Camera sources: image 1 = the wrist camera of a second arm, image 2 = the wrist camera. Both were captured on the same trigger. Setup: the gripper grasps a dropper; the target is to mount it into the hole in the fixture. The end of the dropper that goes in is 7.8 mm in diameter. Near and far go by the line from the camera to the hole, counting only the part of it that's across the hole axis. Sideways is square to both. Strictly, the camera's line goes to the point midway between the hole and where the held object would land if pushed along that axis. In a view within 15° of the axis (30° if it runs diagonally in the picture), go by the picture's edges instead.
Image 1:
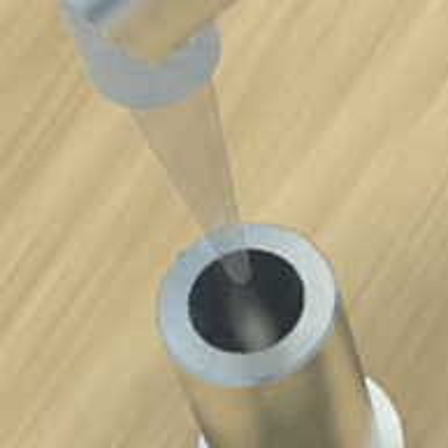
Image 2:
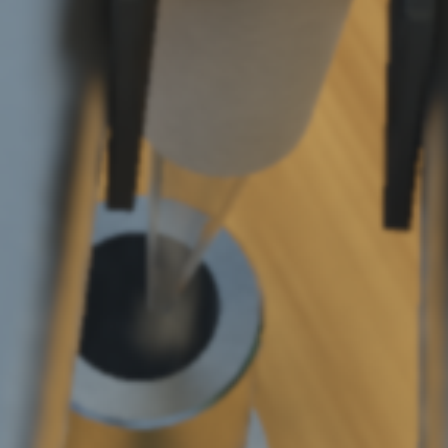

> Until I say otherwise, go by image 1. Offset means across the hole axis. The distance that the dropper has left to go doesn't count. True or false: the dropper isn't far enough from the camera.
False
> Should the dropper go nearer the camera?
Yes
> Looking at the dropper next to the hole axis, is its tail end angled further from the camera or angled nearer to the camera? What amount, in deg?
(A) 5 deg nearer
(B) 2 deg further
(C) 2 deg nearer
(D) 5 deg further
D
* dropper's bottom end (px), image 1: (241, 276)
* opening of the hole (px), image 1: (246, 300)
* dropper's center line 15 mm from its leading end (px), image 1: (201, 175)
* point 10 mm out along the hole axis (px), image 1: (225, 243)
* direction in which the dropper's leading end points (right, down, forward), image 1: [0.08, 0.51, 0.86]
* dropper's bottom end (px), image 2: (159, 303)
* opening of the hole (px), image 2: (140, 305)
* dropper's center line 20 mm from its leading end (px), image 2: (197, 172)
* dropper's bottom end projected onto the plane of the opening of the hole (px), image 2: (158, 315)
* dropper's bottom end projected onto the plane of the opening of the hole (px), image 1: (245, 287)
